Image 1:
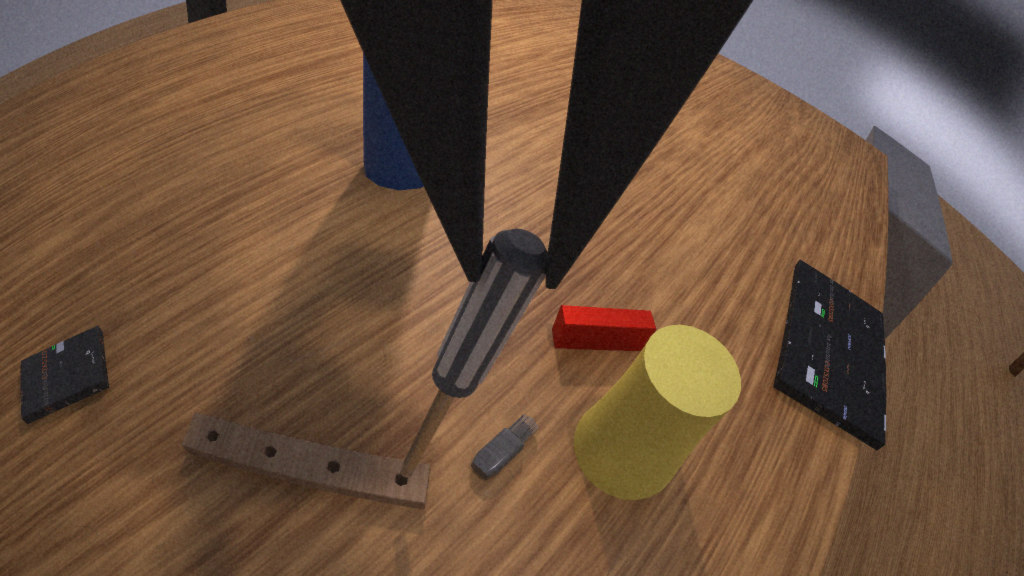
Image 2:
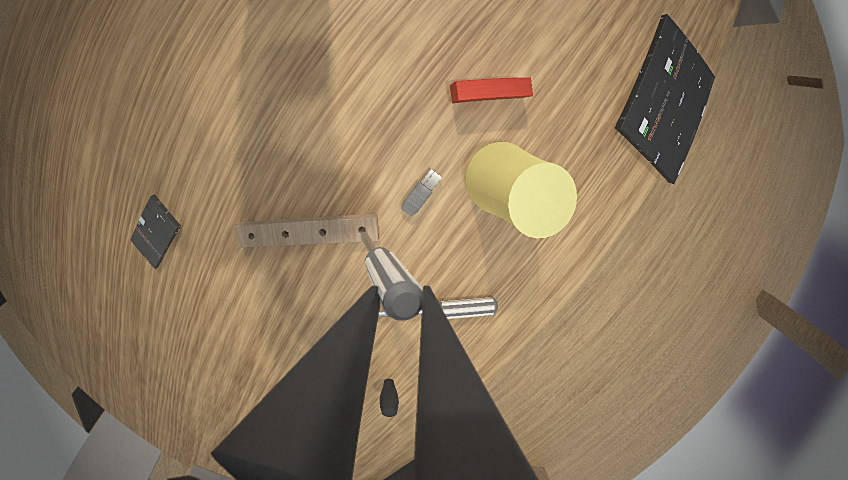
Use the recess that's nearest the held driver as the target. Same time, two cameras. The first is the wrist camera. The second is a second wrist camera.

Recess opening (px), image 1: (401, 479)
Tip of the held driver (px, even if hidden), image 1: (405, 472)
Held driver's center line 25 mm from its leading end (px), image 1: (417, 449)
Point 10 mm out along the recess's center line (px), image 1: (400, 472)
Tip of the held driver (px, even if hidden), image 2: (363, 235)
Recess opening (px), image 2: (362, 230)
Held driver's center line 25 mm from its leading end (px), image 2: (367, 241)
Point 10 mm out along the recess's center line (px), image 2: (360, 234)
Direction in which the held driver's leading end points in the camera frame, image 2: [-0.31, -0.20, 0.93]
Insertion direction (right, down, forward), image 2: [-0.10, -0.34, 0.93]
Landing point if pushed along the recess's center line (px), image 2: (365, 230)
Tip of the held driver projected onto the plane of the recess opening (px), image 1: (406, 480)
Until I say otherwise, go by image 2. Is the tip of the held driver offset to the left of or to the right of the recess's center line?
Right
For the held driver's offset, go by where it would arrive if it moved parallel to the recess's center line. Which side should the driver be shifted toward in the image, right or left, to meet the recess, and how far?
Left, 2.4 mm
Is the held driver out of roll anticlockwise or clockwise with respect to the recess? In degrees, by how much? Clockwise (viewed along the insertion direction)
0°
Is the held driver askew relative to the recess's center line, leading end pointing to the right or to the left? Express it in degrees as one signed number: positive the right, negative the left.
-9
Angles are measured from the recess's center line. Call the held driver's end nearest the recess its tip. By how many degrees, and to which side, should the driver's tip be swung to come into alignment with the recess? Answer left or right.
9 degrees, right
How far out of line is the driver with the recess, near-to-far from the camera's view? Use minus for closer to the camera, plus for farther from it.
-0.9 mm
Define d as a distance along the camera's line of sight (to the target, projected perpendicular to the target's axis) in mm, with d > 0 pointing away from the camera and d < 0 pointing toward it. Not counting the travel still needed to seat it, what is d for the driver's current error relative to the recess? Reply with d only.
-0.9
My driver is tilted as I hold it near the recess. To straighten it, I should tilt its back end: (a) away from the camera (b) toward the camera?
a
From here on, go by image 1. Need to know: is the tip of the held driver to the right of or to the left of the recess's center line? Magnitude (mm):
2.5 mm right
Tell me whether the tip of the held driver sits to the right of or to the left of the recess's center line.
Right
